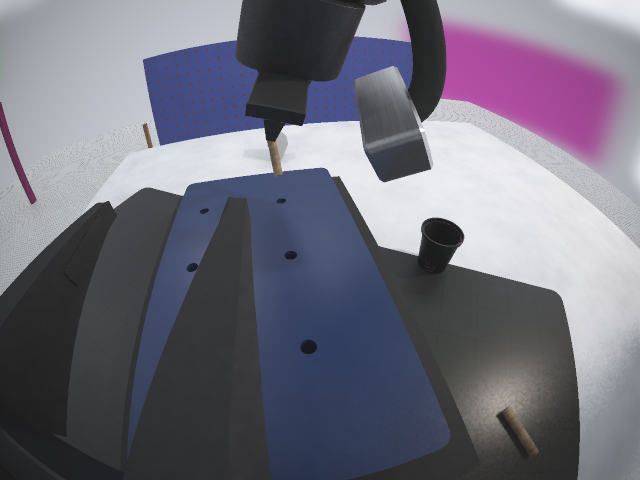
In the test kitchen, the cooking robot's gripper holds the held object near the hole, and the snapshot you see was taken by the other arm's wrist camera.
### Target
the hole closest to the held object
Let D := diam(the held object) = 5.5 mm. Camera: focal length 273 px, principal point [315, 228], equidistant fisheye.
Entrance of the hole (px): [281, 200]
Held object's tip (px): [278, 175]
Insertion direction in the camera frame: [0.01, 0.78, 0.62]
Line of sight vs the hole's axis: 58 degrees
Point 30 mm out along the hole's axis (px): [277, 158]
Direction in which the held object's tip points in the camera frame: [0.19, 0.97, 0.15]
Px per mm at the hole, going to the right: 1.5
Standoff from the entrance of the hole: 19 mm
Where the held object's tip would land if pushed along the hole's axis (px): [281, 202]
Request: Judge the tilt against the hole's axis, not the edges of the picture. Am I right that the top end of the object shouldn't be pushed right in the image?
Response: No
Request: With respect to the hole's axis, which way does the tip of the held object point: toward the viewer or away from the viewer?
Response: Toward
